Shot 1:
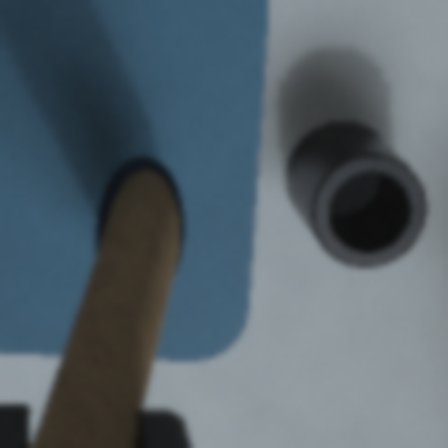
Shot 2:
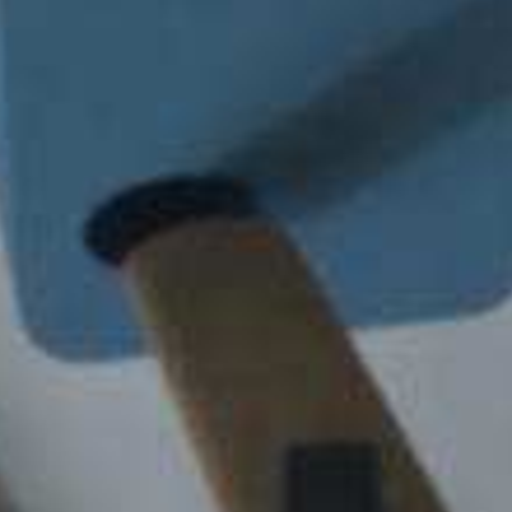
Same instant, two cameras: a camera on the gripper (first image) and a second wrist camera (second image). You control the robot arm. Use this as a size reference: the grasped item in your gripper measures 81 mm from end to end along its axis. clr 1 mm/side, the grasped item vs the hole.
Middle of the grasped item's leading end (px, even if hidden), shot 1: (144, 238)
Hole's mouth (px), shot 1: (139, 232)
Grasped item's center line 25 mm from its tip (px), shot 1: (122, 314)
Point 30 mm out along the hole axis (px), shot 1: (151, 328)
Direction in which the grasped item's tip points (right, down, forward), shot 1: [0.09, -0.12, 0.99]
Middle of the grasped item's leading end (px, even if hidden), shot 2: (209, 260)
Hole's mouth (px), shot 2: (181, 225)
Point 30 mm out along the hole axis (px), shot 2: (243, 406)
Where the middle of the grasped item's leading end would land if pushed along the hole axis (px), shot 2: (197, 224)
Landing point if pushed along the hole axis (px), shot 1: (141, 220)

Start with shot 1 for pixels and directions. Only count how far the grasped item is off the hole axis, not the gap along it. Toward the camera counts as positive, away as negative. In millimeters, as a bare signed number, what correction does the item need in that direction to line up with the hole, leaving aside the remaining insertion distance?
-1.3

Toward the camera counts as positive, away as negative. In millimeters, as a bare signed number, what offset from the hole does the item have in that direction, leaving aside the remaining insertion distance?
1.3

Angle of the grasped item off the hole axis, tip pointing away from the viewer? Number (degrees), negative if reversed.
2

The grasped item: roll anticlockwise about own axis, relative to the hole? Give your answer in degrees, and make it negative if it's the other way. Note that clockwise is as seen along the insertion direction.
0

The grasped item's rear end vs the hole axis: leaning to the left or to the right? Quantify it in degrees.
7 degrees left

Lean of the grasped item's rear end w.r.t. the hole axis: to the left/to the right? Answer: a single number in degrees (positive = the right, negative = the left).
-7

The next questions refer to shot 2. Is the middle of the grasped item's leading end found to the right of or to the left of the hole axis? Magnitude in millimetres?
1.3 mm right

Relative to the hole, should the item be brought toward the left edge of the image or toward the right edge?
It should be brought toward the left edge.

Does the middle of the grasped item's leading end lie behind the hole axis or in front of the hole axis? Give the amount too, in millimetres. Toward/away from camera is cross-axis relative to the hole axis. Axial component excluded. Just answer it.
0.5 mm behind
